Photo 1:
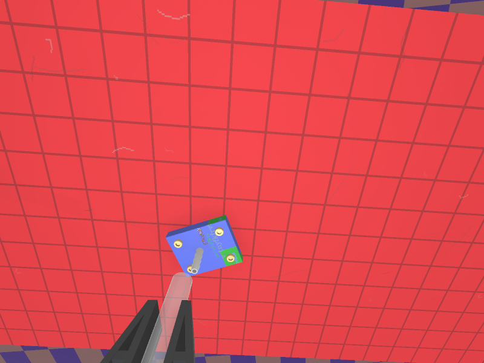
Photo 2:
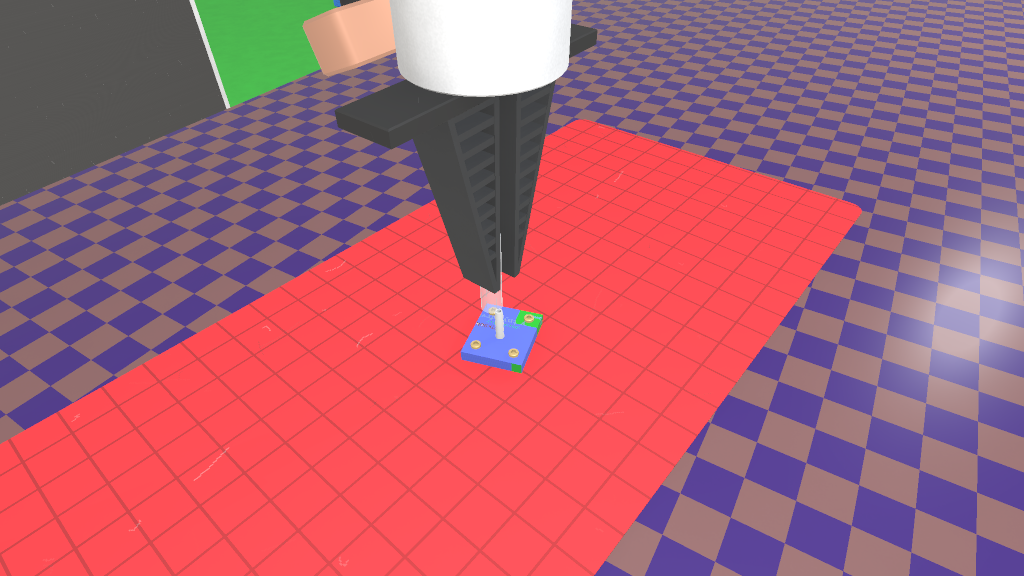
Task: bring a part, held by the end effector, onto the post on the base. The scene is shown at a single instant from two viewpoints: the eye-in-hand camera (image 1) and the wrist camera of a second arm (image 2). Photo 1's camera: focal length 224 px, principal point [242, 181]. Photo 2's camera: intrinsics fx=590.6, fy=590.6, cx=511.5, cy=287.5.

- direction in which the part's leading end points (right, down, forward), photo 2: [0.01, 0.76, 0.65]
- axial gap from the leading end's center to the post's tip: 0.006 m
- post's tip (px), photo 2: [498, 311]
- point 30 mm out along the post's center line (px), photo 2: [496, 258]

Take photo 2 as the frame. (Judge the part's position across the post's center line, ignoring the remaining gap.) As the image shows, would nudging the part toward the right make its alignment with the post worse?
No
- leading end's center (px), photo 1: [182, 279]
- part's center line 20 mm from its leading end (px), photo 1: [170, 319]
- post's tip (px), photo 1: [194, 271]

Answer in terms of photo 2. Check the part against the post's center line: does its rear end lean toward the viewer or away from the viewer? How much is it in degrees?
0.9° toward
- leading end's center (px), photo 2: [491, 306]
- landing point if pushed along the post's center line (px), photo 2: [492, 316]
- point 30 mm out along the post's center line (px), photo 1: [178, 329]
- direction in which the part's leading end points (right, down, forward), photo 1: [0.00, -0.37, 0.93]

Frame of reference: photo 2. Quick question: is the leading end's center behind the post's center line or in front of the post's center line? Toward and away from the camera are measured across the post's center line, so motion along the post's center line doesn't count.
in front

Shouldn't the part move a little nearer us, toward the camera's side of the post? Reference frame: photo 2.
No
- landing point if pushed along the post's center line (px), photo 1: [185, 270]
